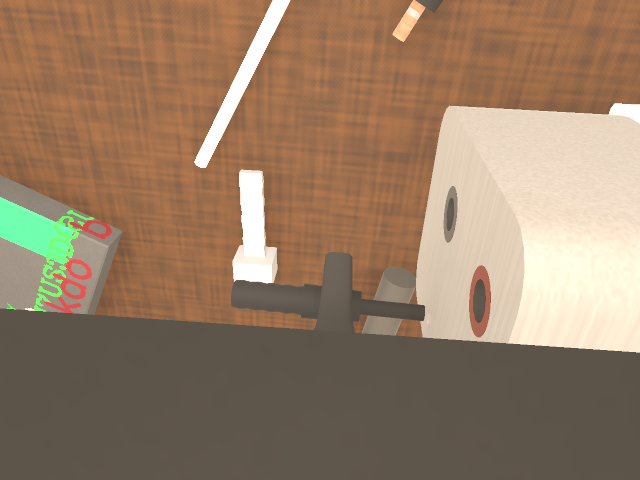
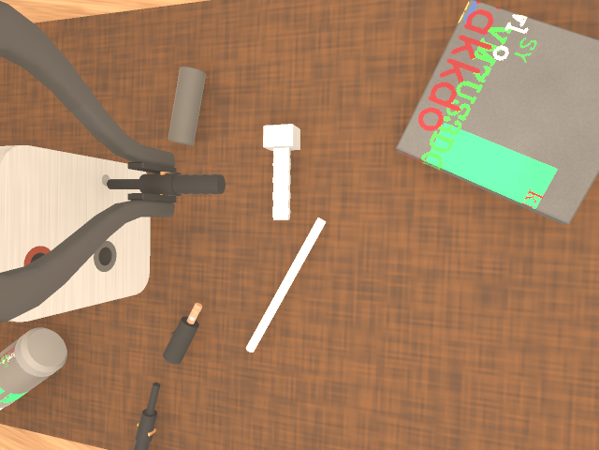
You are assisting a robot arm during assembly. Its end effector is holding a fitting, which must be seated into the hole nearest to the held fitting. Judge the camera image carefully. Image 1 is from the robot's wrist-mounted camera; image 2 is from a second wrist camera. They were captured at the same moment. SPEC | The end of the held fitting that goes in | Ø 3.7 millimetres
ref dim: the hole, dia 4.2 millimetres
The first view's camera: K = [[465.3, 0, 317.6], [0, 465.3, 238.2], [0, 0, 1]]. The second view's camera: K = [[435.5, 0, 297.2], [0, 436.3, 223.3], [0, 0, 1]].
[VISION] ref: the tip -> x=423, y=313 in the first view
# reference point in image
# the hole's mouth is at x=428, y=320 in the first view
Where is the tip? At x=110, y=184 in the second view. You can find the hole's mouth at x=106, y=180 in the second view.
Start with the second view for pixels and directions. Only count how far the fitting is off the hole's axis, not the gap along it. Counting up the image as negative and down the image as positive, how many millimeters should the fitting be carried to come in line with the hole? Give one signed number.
-1.5 mm

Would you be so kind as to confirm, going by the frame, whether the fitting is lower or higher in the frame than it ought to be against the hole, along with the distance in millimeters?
Lower, 1.5 mm

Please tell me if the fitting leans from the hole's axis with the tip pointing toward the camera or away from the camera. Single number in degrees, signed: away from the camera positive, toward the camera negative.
-1

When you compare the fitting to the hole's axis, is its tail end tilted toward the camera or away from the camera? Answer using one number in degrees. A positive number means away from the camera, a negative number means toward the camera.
1

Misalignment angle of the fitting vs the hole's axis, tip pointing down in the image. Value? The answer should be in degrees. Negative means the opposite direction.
-1

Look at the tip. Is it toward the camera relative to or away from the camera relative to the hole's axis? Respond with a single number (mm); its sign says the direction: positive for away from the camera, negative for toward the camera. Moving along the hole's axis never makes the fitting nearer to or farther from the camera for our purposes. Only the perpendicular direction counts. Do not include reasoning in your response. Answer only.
0.5

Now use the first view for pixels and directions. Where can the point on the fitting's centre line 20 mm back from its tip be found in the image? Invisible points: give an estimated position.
x=337, y=304

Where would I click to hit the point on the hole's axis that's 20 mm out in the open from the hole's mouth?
x=342, y=313

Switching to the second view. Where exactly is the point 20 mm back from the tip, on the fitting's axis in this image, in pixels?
x=157, y=184

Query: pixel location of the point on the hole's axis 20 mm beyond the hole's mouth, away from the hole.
x=152, y=179

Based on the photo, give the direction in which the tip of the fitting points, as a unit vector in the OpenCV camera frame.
[-0.96, -0.03, 0.28]

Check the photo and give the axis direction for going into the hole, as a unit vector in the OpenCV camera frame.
[-0.95, -0.02, 0.30]

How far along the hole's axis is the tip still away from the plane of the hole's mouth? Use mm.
1.3 mm

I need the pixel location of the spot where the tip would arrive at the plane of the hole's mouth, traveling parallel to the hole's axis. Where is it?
x=107, y=184

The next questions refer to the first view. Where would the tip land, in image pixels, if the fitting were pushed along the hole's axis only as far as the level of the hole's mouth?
x=429, y=313
